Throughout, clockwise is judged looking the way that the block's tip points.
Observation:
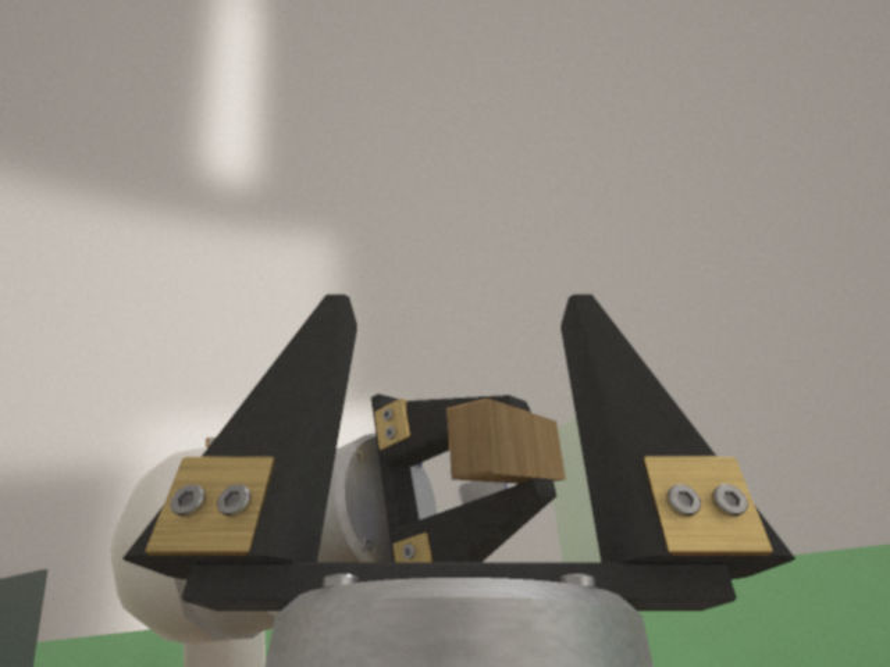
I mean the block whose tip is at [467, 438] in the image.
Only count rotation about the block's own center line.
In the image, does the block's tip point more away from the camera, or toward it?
Toward
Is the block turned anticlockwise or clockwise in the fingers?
Anticlockwise
